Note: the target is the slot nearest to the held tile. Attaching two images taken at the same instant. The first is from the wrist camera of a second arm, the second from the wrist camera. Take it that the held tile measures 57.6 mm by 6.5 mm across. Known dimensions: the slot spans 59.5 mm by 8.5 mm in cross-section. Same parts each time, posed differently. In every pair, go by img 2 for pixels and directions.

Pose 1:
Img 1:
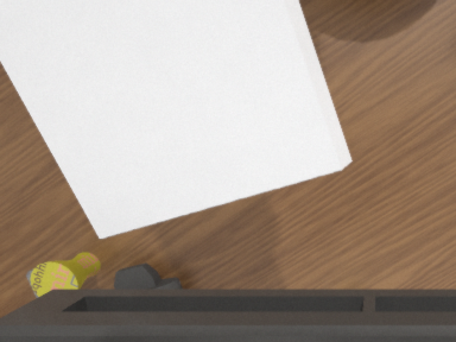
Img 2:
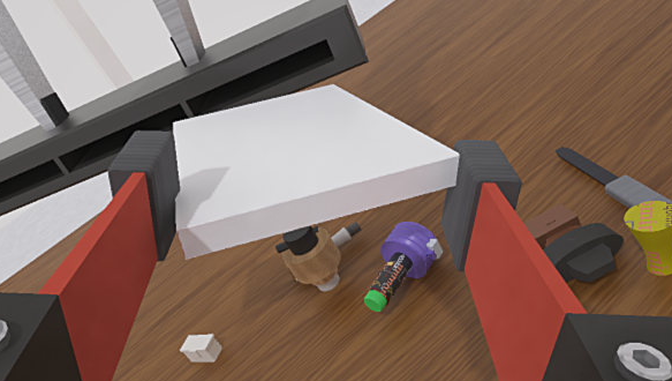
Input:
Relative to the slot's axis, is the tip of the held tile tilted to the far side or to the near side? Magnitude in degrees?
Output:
far side, 14 deg

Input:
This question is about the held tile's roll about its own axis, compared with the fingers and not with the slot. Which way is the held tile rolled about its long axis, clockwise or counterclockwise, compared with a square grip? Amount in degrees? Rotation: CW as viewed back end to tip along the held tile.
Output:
counterclockwise, 12 deg

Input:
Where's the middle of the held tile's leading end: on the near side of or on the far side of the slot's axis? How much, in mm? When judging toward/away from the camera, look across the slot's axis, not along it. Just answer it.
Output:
far side, 3.9 mm

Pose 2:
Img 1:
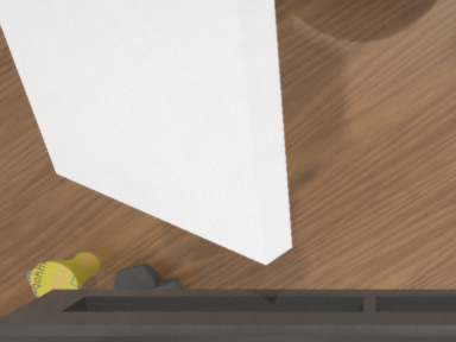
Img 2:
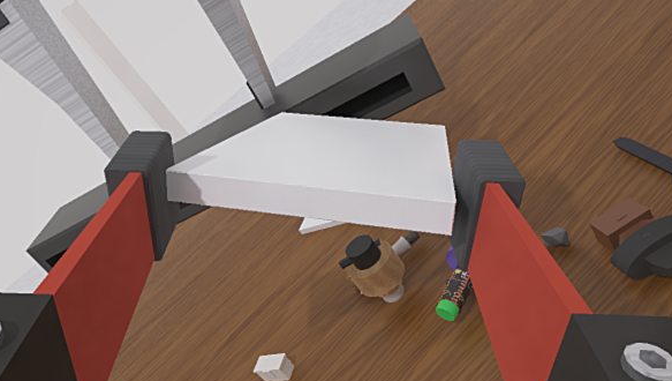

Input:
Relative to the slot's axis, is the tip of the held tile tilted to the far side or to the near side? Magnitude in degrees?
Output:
far side, 16 deg

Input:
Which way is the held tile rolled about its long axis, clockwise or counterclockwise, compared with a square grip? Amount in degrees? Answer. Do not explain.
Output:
clockwise, 1 deg

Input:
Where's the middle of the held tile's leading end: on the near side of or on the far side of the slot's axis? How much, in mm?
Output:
near side, 3.3 mm

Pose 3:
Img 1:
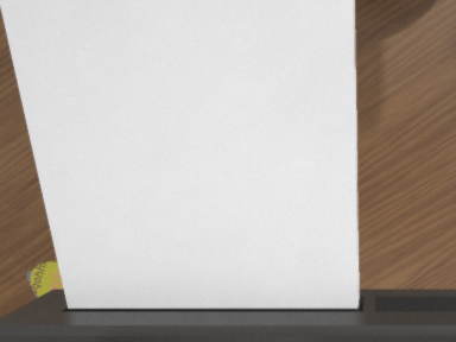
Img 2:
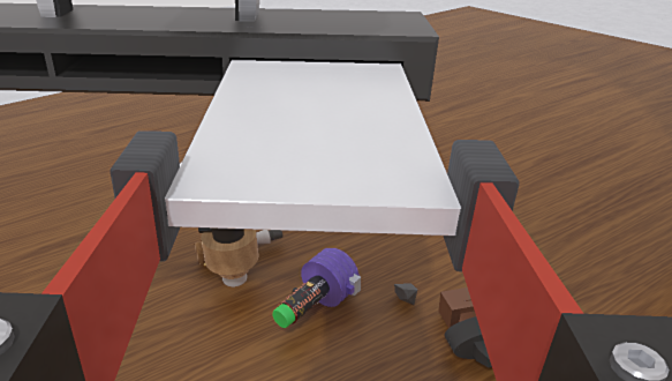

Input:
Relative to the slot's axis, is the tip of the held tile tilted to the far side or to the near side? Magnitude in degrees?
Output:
0 deg

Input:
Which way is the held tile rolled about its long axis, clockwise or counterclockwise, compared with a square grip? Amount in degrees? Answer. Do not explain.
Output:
0 deg

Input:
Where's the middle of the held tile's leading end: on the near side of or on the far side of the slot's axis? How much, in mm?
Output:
0.0 mm
